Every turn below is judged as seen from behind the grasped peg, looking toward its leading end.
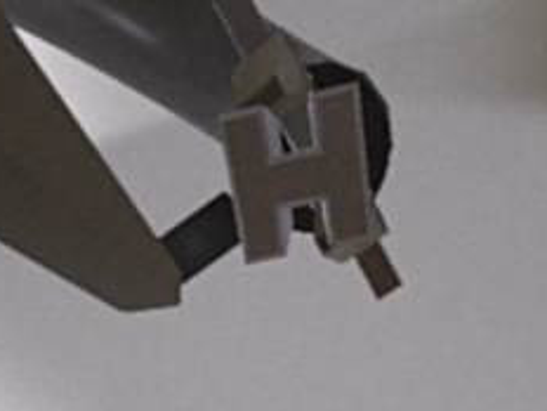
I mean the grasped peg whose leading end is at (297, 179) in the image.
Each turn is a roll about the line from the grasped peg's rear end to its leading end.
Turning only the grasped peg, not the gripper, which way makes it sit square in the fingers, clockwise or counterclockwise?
clockwise
